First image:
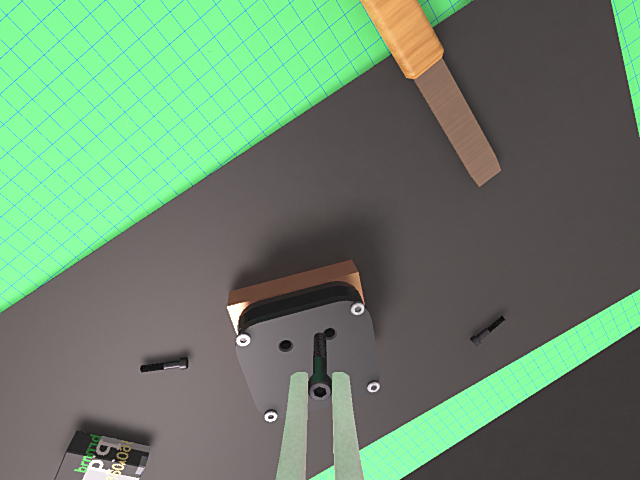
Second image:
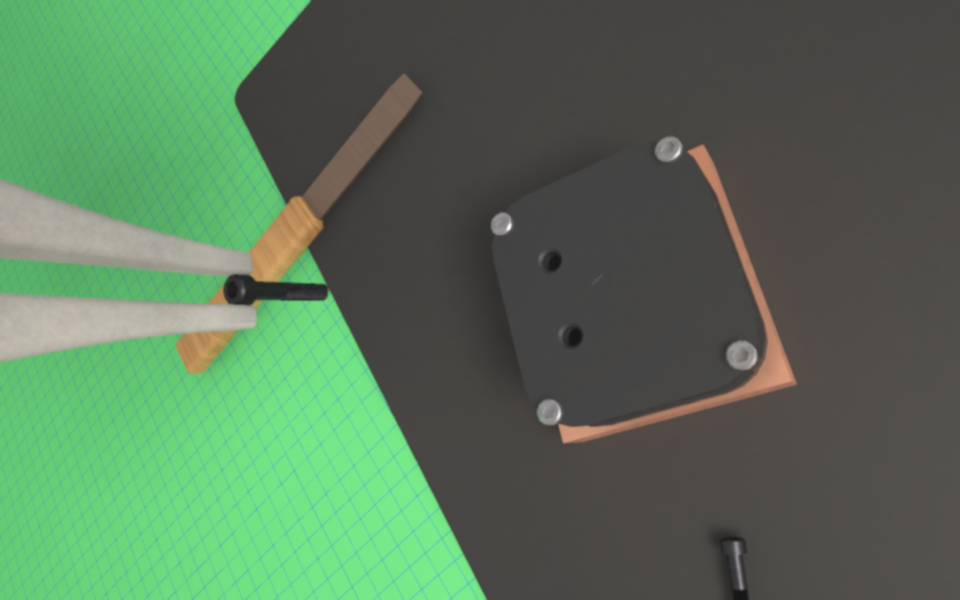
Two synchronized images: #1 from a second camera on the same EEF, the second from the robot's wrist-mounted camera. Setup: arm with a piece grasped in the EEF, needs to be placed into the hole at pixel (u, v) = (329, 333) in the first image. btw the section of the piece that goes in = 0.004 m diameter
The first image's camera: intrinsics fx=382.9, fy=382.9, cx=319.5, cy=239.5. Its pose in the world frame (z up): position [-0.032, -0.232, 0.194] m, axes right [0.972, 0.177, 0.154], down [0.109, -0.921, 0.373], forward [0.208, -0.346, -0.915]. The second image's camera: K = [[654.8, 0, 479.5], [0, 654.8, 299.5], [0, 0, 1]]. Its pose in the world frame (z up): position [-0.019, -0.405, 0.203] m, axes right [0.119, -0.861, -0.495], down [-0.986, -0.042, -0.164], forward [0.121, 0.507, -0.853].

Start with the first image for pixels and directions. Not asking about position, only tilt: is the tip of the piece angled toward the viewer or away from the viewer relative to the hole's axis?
Away
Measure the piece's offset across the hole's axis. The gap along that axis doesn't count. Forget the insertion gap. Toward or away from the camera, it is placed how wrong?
Too much toward the camera
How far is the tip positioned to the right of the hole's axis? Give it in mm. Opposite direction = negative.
-3.9
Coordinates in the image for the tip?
(320, 337)
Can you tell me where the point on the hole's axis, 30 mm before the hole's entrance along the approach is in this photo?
(343, 379)
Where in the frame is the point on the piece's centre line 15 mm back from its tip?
(320, 369)
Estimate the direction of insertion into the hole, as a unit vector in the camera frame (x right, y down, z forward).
[-0.15, -0.37, 0.91]
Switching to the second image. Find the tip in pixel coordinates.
(322, 292)
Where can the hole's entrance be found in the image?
(550, 260)
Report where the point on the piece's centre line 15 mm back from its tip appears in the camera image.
(268, 291)
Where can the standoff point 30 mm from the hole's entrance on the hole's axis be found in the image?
(496, 231)
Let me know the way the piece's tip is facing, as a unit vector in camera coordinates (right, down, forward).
[0.52, 0.01, 0.85]
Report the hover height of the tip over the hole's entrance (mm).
48.1
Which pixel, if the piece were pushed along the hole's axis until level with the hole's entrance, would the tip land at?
(440, 321)
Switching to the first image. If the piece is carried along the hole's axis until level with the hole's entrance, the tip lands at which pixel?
(302, 268)
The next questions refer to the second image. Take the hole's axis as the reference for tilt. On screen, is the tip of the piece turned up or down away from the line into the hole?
up
